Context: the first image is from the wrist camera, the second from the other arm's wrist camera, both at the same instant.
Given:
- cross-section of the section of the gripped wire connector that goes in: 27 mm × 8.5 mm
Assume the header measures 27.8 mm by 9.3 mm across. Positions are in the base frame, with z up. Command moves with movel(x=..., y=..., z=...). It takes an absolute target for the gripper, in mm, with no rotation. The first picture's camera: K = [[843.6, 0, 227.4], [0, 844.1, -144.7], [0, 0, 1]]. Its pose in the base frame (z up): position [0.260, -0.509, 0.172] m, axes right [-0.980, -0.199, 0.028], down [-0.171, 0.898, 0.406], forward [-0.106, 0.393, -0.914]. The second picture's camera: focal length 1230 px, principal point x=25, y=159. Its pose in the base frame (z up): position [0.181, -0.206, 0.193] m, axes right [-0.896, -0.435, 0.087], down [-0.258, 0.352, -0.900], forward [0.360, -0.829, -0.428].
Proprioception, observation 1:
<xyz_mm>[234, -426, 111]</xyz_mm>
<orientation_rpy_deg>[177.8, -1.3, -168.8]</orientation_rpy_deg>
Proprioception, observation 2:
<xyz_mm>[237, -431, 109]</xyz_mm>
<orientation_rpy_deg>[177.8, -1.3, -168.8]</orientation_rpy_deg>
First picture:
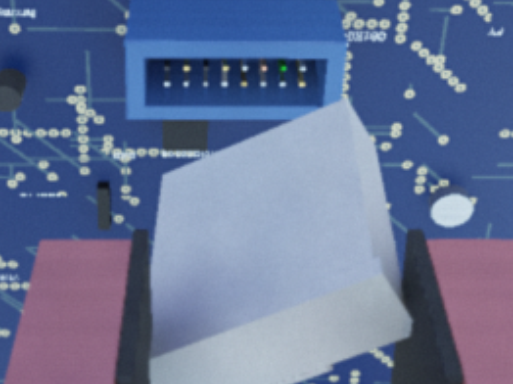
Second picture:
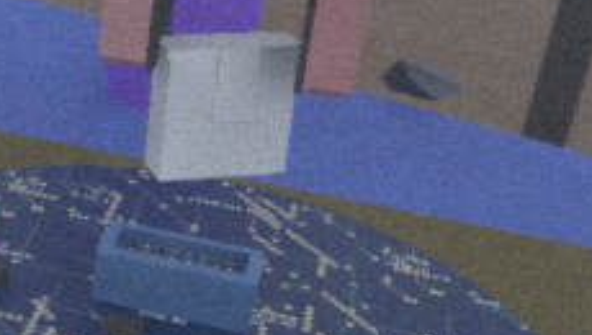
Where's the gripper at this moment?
[237, -431, 109]
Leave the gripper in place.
movel(x=237, y=-431, z=109)
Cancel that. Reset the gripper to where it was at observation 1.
movel(x=234, y=-426, z=111)
